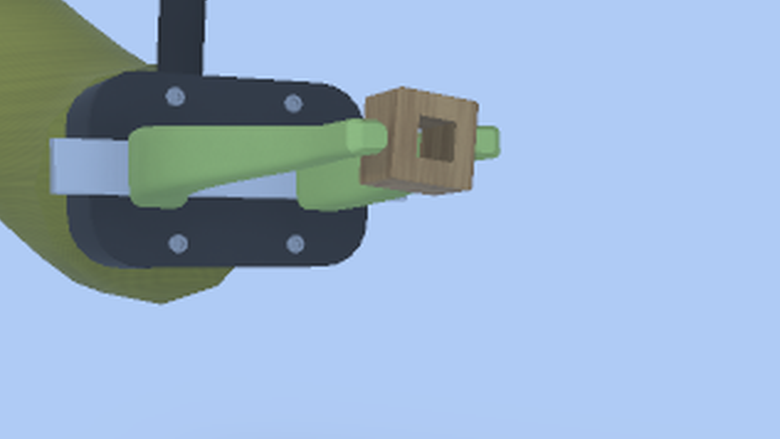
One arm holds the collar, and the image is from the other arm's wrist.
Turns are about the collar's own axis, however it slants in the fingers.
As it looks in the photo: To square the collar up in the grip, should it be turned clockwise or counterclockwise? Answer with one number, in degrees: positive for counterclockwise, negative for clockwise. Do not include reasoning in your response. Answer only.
+7
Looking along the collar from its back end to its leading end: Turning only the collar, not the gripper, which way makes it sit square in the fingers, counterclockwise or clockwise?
clockwise
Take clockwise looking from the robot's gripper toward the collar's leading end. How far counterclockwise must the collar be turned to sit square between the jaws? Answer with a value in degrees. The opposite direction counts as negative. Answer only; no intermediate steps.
-7
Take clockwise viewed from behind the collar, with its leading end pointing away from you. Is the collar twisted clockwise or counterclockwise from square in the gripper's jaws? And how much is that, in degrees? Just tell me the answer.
7 deg counterclockwise
